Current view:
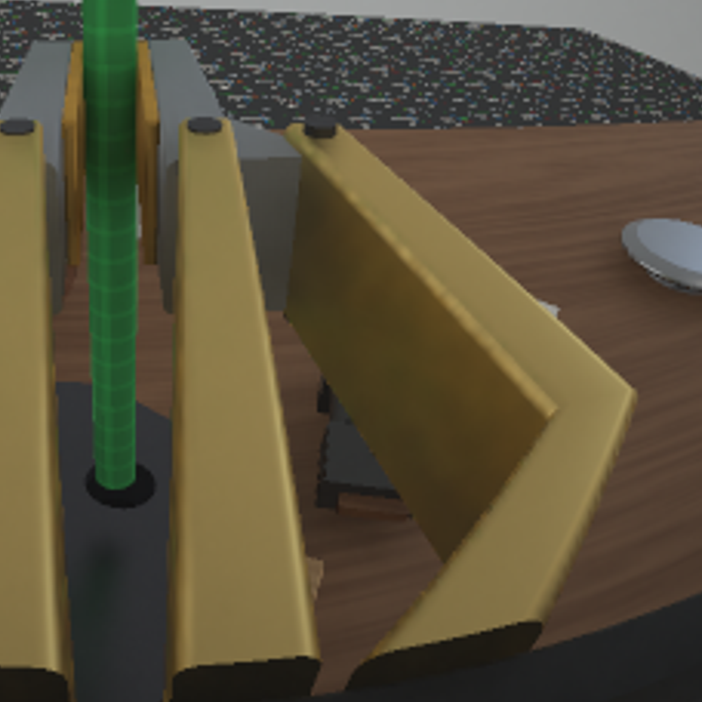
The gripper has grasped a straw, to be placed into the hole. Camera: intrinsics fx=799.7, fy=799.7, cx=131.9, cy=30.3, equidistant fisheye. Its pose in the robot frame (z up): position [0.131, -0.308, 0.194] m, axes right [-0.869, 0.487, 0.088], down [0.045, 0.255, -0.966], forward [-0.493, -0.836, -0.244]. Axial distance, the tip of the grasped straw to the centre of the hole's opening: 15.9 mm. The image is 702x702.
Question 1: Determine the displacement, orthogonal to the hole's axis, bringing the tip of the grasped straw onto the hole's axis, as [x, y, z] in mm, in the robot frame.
[-8.1, -9.6, 0.0]
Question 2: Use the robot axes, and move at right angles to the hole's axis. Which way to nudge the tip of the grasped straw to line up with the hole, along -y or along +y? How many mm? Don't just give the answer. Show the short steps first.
Move right ≈ 1.6 mm, along [-0.84, 0.55, 0.00]
Move to the far side ≈ 12.4 mm, along [-0.55, -0.84, 0.00]
y: 1.6 × 0.55 + 12.4 × -0.84 = -9.5 mm
=> 9.5 mm -y
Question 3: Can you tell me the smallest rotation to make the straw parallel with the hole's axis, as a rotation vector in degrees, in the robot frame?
[0, -6, 0]
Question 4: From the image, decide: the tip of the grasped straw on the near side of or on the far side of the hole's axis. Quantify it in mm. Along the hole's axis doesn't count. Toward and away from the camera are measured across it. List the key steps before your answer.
Tip at (115, 474), hole at (120, 483)
Gap along the axis ≈ 15.9 mm
Pushed straight in, it lands at (110, 516)
Its miss has a component of 34.2 px to the near side
Scale that way ≈ 2.75 px/mm
Offset = 34.2 / 2.75 = 12.4 mm
=> 12.4 mm to the near side
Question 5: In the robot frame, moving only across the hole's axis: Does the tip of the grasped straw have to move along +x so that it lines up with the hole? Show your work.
Move right ≈ 1.6 mm, along [-0.84, 0.55, 0.00]
Move to the far side ≈ 12.4 mm, along [-0.55, -0.84, 0.00]
x: 1.6 × -0.84 + 12.4 × -0.55 = -8.2 mm
=> no
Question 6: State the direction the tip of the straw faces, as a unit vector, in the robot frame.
[-0.10, 0.00, -1.00]
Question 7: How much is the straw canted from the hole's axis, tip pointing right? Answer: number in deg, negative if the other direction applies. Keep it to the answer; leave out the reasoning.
5
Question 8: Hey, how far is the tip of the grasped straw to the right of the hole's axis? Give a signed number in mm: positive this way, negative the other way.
-1.6
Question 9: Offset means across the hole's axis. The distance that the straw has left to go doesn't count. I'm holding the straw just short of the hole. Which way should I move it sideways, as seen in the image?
Right.
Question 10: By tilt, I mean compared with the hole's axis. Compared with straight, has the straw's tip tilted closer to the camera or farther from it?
Farther from the camera.
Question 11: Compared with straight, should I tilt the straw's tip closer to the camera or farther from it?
Closer to the camera.
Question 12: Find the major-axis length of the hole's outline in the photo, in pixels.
71
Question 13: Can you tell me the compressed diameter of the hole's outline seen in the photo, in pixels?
49
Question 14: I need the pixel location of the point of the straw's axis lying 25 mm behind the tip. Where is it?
(114, 401)
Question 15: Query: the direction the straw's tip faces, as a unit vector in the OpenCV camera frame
[0.00, 0.96, 0.29]
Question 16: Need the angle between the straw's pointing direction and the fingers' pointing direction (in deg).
90
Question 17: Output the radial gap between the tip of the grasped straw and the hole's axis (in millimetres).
12.5
